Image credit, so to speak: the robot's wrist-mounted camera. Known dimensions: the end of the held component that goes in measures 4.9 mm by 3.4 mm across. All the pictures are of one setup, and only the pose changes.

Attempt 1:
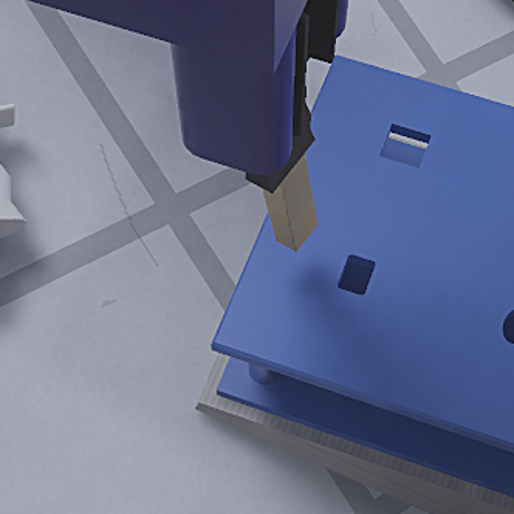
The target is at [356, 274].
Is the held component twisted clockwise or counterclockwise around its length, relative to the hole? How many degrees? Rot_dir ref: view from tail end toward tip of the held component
clockwise, 16°
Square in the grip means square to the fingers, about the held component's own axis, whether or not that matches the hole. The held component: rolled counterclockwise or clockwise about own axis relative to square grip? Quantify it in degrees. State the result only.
clockwise, 16°
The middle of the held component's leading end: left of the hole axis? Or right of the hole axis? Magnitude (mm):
left, 8 mm
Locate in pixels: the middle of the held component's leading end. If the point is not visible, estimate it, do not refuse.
[297, 232]

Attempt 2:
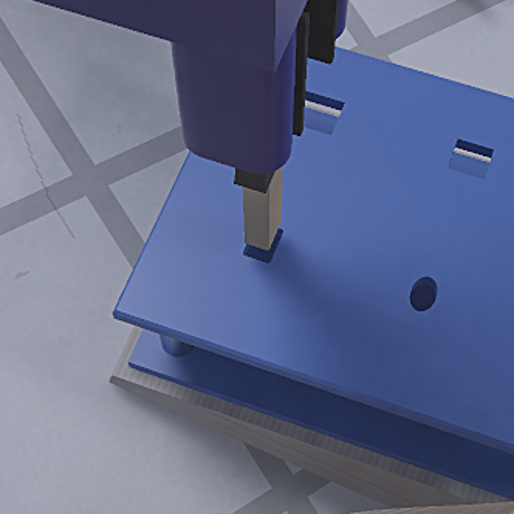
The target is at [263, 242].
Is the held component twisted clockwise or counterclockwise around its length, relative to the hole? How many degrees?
0°
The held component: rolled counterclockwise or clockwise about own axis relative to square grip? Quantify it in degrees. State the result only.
0°
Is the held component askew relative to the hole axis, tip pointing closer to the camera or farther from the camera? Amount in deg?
0°
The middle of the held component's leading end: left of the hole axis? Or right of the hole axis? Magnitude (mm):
0 mm
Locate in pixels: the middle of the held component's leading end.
[263, 231]

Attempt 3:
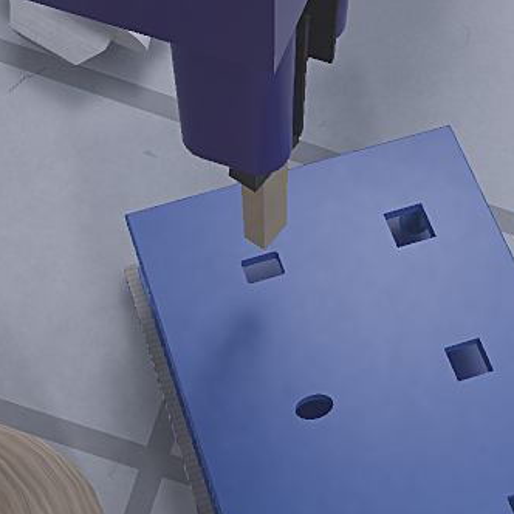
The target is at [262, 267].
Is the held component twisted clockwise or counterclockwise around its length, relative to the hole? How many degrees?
counterclockwise, 35°
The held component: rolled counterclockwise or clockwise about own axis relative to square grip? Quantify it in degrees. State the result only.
clockwise, 16°
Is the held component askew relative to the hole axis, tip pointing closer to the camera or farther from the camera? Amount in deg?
0°
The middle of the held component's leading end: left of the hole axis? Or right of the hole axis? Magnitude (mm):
0 mm
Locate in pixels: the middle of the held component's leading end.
[265, 231]

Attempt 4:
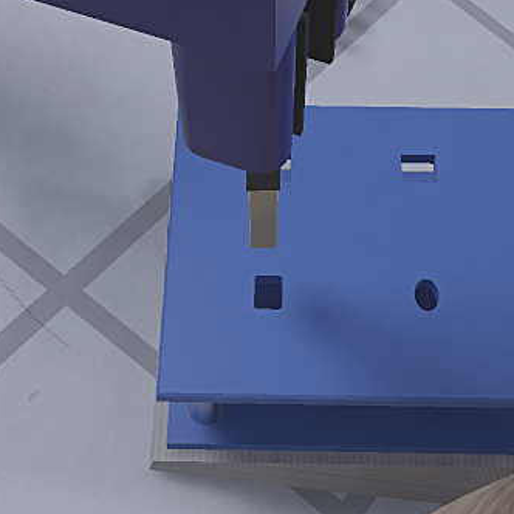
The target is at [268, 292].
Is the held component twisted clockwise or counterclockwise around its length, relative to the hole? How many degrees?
counterclockwise, 2°
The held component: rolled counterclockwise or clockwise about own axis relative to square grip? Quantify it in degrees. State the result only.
counterclockwise, 21°
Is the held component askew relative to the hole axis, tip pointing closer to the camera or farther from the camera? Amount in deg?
farther, 4°
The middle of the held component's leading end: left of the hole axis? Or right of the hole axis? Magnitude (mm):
left, 1 mm
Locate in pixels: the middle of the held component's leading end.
[263, 231]

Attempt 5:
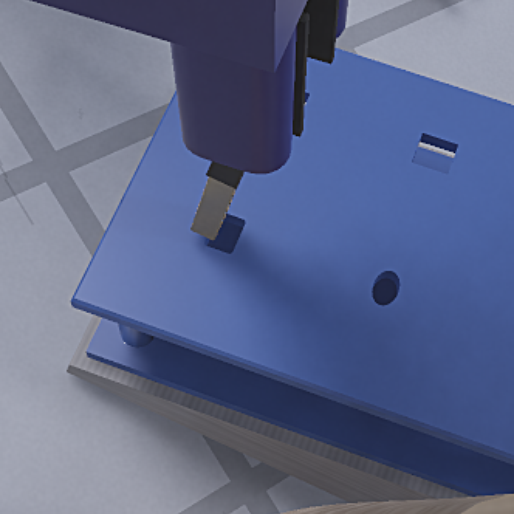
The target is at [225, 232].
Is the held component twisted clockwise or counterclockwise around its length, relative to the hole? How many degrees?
0°
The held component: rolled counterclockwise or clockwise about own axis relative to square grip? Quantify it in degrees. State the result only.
0°
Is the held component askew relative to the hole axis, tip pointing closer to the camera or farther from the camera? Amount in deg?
farther, 2°
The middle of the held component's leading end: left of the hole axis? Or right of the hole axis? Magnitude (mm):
left, 2 mm
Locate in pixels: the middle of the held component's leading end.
[208, 220]

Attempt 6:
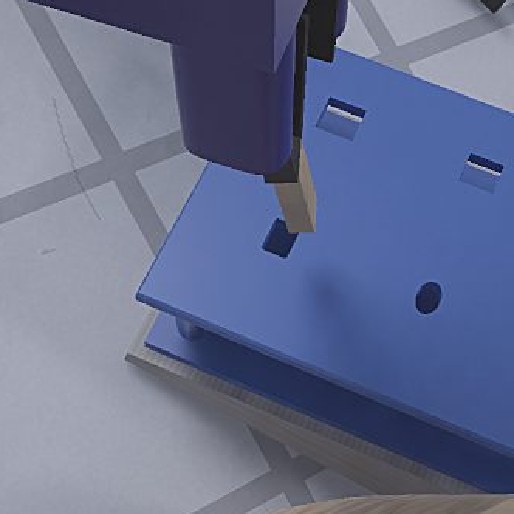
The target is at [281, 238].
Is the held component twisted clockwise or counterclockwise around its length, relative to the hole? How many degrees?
counterclockwise, 19°
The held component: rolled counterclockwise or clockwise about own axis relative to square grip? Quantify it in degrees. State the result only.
counterclockwise, 15°
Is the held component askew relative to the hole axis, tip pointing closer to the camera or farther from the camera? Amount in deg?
farther, 4°
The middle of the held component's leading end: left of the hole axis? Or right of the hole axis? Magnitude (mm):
right, 3 mm
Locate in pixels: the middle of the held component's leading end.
[303, 216]

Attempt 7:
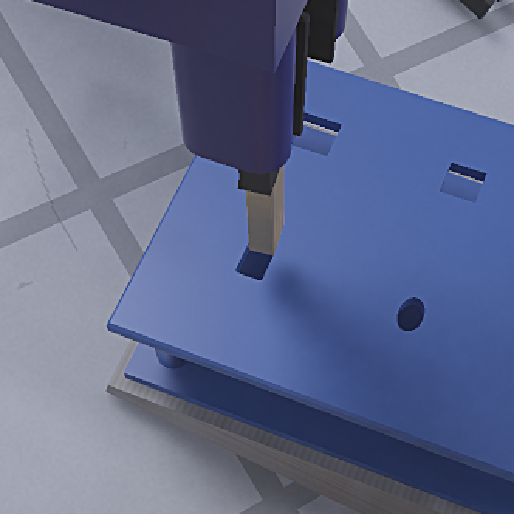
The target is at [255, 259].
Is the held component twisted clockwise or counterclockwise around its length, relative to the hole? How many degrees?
counterclockwise, 7°
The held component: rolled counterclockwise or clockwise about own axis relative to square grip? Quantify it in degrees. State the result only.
counterclockwise, 5°
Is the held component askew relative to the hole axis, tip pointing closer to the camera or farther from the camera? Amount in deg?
closer, 1°
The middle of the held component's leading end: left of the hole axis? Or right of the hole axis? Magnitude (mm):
right, 2 mm
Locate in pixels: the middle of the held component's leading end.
[266, 237]
